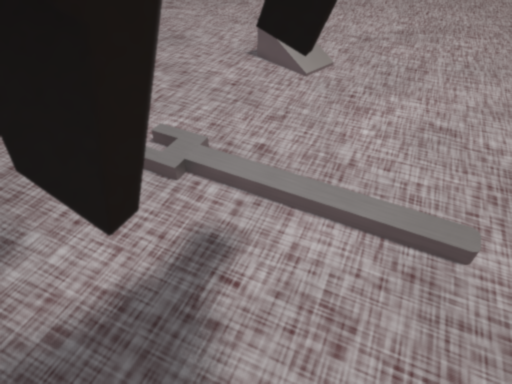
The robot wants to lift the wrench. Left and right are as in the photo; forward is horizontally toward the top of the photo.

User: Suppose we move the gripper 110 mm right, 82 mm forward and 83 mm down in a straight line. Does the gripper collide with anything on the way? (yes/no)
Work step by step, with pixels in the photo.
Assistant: Path of the gripper's tip: (215, 88) to (439, 167)
Height above the table: 107 mm to 24 mm
Nothing is in the way.
Answer: no
